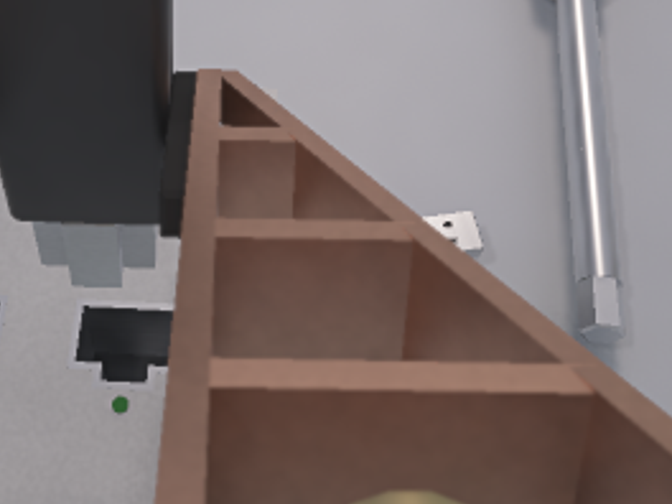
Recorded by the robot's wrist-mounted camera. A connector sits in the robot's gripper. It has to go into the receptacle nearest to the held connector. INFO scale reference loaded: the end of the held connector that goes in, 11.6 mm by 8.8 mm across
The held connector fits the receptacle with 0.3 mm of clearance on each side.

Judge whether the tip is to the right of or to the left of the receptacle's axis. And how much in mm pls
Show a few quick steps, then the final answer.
Tip at (101, 238), receptacle at (128, 336)
Gap along the axis ≈ 26.6 mm
Pushed straight in, it lands at (120, 339)
Its miss has a component of 8.8 px left
Scale that way ≈ 8.24 px/mm
Offset = 8.8 / 8.24 = 1.1 mm
=> Left, 1.1 mm
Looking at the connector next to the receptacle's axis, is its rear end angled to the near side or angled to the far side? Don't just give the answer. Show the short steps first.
Tip at (101, 238)
30 mm back along its center line: (83, 84)
If it were straight, that would be at (69, 69)
The difference has a component of 16.6 px to the near side
At about 9.78 px/mm, that's 16.6 / 9.78 = 1.7 mm
Its rear end leans asin(1.7 / 30) = 3° that way, so its tip points to the far side
=> Near side
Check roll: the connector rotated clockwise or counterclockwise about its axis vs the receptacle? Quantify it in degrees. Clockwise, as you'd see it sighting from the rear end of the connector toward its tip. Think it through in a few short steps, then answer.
Across its tip, its midline runs from (45, 236) to (157, 239)
Matched to the receptacle, that would run from (45, 234) to (157, 242)
So it's rolled about 2° counterclockwise
=> Counterclockwise, 2°
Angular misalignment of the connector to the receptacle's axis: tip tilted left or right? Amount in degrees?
Left, 2°
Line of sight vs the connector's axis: 25°
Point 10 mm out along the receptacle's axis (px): (122, 301)
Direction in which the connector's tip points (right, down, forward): [-0.05, 0.57, 0.82]
